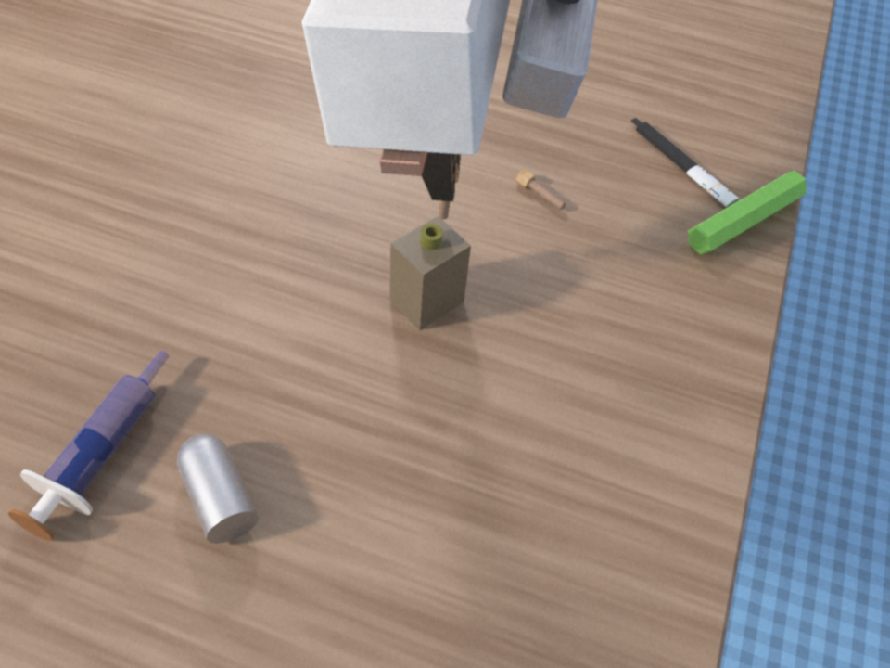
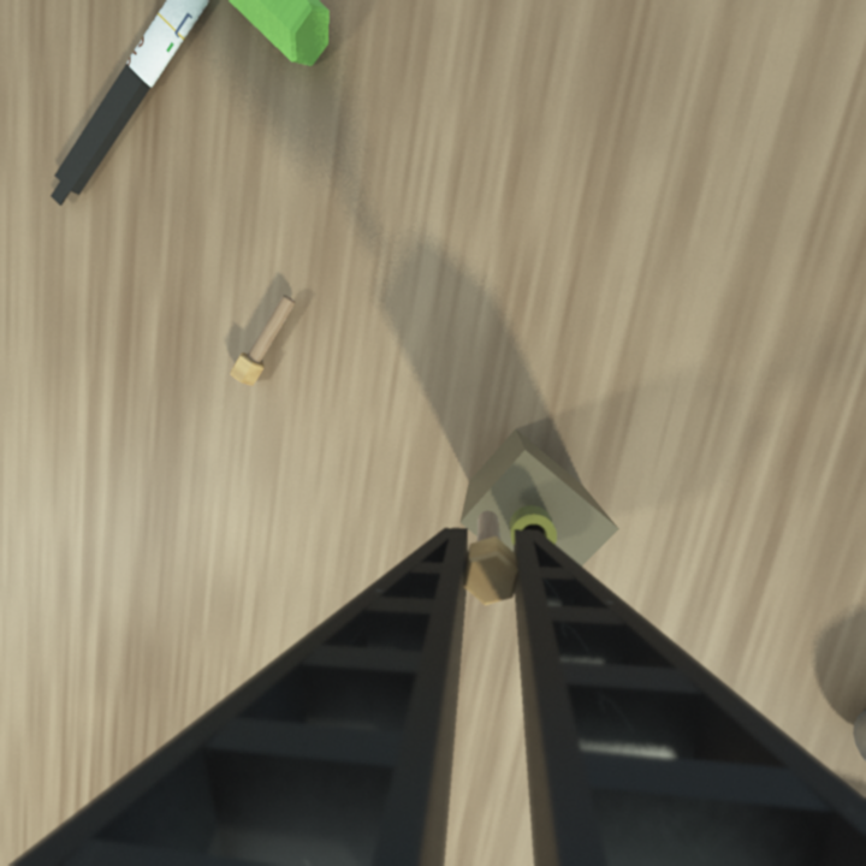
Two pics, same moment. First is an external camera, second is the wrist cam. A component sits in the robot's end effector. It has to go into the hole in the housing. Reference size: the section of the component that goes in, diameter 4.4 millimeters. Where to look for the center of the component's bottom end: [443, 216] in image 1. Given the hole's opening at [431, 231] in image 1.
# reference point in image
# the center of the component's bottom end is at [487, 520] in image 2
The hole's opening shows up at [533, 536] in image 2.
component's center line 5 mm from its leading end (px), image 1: [444, 208]
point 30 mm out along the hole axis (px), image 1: [435, 181]
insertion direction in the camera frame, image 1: [-0.05, 0.59, 0.81]
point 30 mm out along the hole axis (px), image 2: [552, 607]
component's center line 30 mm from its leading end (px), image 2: [491, 578]
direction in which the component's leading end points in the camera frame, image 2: [0.11, -0.12, 0.99]
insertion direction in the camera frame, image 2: [0.13, -0.14, 0.98]
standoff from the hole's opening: 0.2 mm
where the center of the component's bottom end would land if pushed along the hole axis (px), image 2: [487, 519]
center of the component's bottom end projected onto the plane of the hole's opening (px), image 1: [443, 216]

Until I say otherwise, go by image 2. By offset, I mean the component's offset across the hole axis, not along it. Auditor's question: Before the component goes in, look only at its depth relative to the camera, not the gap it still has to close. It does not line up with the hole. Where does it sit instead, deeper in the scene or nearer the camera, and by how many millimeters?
Nearer the camera, 4.6 mm

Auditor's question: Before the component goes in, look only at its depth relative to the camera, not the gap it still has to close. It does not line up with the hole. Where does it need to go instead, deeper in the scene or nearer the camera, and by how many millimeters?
Deeper in the scene, 4.6 mm

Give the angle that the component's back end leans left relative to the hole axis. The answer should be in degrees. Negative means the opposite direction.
-1

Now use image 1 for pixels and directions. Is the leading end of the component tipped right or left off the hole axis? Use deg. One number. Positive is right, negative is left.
-1

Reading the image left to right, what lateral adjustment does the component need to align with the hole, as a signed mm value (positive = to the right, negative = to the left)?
-4.4 mm

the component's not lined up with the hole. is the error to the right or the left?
to the right
